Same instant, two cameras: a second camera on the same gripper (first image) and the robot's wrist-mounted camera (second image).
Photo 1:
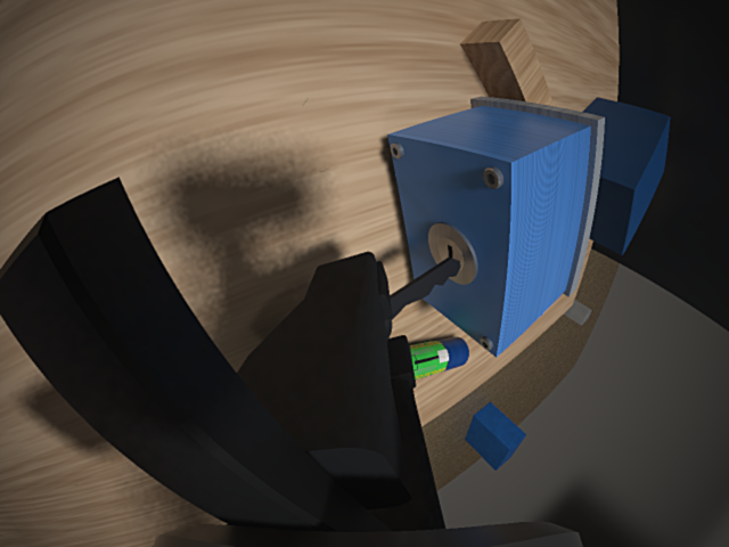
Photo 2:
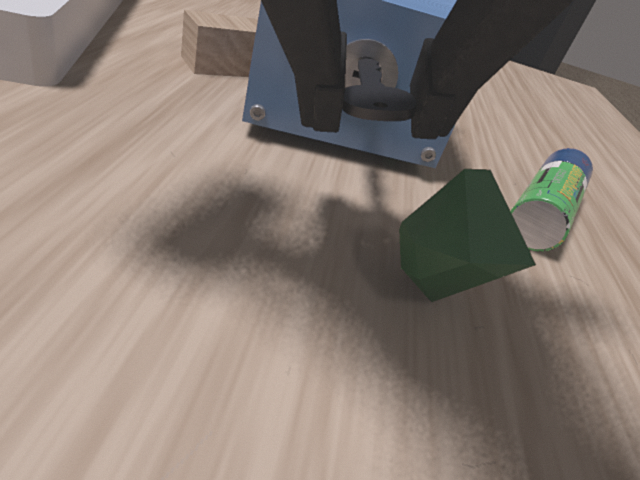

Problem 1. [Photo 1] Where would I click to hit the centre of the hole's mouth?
(450, 254)
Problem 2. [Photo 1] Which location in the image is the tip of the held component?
(458, 263)
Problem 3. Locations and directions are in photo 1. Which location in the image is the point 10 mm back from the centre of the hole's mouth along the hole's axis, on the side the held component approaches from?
(430, 267)
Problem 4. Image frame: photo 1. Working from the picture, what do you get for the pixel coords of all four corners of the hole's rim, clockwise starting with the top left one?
(447, 244), (452, 246), (453, 265), (448, 262)
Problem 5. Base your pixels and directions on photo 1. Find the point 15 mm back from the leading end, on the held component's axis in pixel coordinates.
(427, 284)
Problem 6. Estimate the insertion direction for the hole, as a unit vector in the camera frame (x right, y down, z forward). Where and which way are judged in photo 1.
[0.83, -0.47, 0.29]
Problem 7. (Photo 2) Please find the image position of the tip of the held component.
(368, 61)
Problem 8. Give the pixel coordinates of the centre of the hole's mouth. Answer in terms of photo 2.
(363, 76)
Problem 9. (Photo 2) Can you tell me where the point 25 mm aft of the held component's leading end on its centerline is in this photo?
(373, 83)
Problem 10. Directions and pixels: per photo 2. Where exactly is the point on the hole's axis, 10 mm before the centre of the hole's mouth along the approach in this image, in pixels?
(365, 85)
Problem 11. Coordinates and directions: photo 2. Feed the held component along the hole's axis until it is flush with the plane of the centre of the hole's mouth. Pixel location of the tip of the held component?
(368, 60)
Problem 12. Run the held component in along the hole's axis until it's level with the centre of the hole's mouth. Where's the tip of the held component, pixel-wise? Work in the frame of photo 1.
(461, 260)
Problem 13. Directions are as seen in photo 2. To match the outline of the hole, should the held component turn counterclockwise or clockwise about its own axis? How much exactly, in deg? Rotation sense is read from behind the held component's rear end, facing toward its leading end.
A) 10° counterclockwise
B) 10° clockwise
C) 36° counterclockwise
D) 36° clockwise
B
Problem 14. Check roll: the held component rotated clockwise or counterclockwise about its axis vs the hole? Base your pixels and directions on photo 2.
counterclockwise
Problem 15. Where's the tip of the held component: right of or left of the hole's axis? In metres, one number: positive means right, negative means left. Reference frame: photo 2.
0.0026
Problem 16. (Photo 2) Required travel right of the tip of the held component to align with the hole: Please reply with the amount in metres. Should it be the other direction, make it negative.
-0.0026
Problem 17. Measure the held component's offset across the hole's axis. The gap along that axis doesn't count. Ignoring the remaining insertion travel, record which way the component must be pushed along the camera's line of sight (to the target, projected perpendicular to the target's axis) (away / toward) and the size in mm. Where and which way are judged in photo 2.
Away, 5.1 mm
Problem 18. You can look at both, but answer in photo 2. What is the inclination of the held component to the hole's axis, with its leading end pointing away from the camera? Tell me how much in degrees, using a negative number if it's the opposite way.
2
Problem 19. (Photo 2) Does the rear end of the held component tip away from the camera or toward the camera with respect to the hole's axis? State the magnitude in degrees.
2° toward
